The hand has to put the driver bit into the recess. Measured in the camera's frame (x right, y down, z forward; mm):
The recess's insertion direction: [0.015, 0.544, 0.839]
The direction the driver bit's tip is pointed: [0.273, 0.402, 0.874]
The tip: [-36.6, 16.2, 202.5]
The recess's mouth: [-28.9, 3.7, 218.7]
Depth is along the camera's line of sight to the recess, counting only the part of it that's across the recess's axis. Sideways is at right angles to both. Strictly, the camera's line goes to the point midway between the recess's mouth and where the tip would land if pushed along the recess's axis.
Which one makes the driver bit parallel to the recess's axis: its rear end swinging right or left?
right

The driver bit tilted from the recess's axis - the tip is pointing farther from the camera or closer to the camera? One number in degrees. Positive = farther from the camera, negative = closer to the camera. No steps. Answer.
+3

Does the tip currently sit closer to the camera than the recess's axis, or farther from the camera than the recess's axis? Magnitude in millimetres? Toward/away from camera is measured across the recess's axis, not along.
closer, 15.9 mm

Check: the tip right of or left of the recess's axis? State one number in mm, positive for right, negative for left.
-13.4
